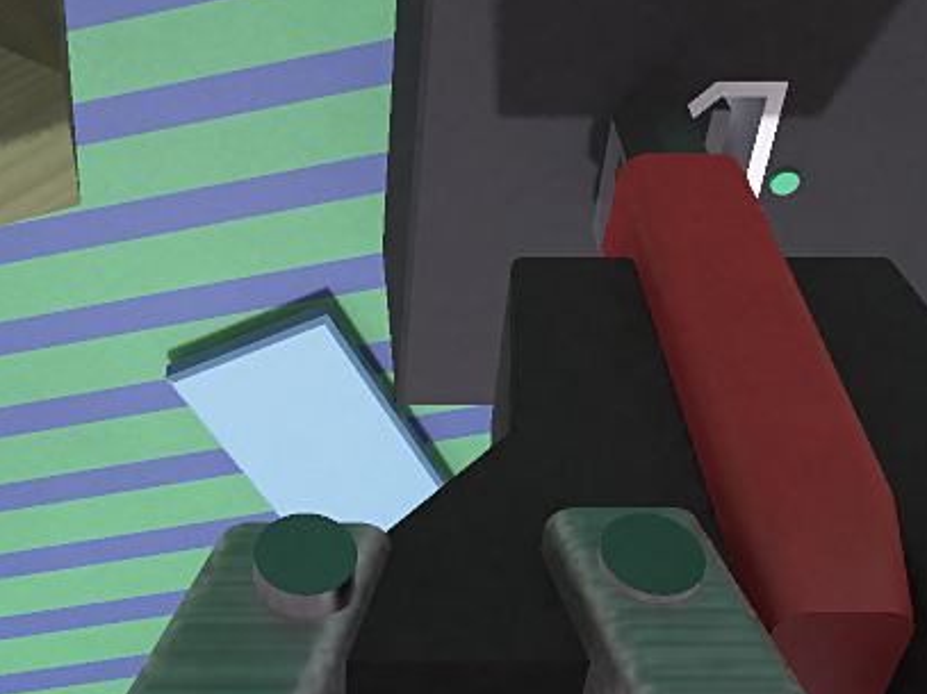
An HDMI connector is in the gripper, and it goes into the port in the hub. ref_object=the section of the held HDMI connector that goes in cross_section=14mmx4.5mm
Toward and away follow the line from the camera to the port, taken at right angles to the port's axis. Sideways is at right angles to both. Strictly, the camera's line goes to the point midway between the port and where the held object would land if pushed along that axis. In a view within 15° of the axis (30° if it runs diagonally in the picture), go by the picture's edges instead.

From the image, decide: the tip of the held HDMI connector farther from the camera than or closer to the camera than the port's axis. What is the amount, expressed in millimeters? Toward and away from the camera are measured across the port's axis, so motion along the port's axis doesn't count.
Closer, 4.5 mm
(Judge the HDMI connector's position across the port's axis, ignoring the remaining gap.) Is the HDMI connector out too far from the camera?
No
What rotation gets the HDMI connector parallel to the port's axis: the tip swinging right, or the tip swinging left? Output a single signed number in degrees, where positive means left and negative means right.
0
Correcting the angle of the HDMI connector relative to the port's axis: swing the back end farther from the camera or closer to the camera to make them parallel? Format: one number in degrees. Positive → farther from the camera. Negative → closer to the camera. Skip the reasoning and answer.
0
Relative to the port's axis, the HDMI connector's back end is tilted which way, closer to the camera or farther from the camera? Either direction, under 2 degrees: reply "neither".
neither
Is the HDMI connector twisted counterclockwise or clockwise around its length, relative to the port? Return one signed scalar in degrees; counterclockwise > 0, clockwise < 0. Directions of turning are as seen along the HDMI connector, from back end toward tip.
0
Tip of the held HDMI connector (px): (632, 173)
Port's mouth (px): (709, 180)
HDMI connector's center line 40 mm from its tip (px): (799, 657)
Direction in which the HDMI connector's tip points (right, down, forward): [0.00, -0.62, 0.79]
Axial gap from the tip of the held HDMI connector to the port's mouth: 1.7 mm
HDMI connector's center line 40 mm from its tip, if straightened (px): (800, 657)
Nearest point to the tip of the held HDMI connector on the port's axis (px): (715, 194)
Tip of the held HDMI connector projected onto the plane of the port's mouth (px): (627, 159)
